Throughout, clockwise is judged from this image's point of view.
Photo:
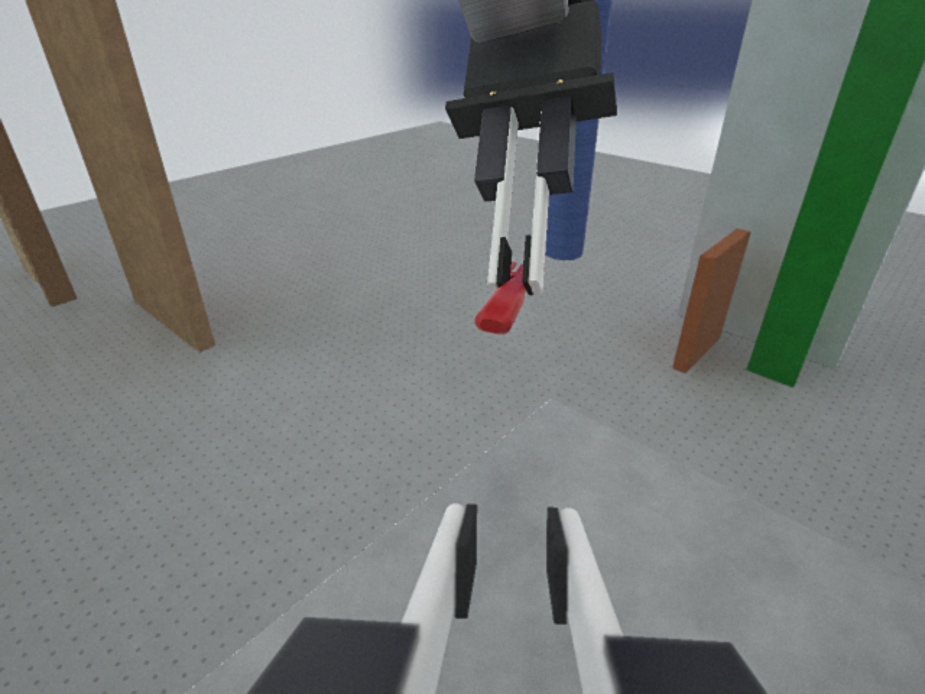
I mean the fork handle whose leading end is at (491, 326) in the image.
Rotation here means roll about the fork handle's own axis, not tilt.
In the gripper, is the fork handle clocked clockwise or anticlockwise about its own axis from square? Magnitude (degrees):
clockwise, 15°
